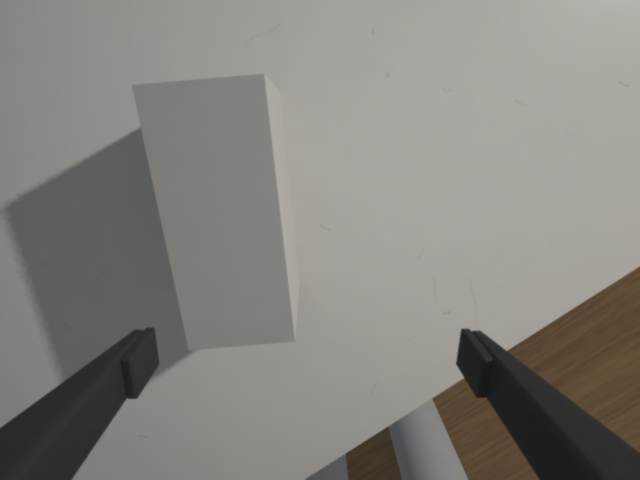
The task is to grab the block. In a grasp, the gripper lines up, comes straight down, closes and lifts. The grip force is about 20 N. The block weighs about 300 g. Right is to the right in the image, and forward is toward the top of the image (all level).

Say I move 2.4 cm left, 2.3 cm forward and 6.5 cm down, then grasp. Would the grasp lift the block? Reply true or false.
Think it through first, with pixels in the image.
Open fingertips: [154, 212] and [350, 214]
Their height above the table: 5.3 cm
Way in: clear.
The fingers overlap it by 1.2 cm from their tips.
Width at the pads: 4.7 cm
Once gripped, the pads press on it head-on.
Weight: about 300 g
Center of mass: [238, 209], 0.3 cm horizontally from the middle of where it's gripped
The pads can hold that.
Answer: true
